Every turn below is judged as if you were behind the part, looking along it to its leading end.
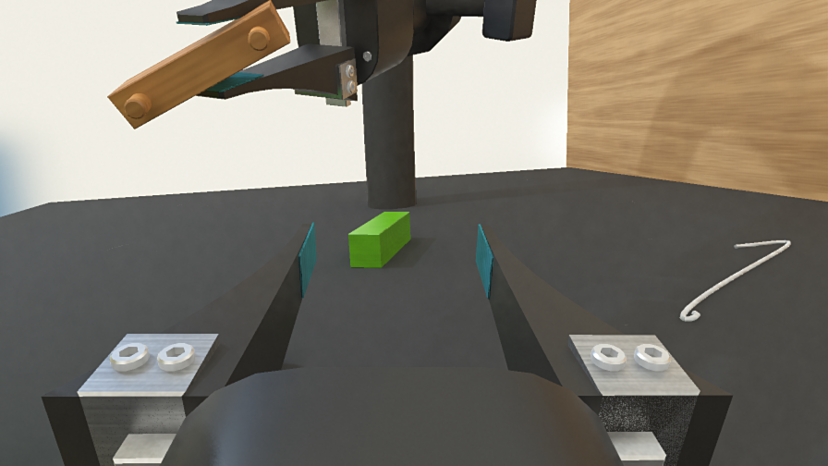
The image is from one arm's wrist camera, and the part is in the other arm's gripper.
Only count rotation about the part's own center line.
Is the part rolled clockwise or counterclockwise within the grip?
Clockwise

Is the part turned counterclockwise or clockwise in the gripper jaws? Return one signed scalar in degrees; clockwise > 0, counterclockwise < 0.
+24
